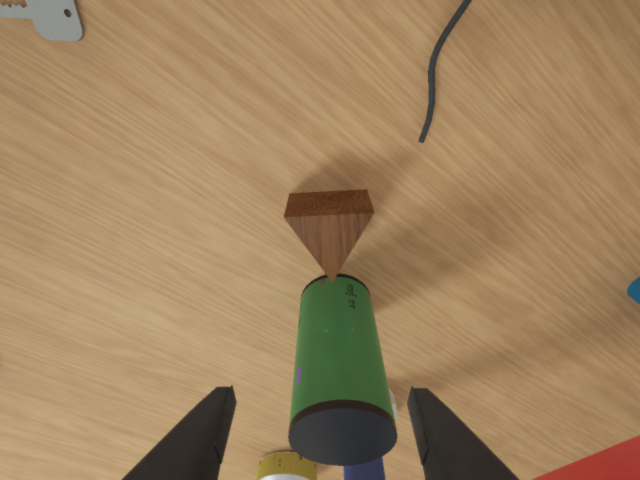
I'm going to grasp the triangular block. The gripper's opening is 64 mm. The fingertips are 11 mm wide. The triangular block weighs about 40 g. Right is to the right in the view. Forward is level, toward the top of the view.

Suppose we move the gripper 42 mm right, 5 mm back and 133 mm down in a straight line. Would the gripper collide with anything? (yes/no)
yes
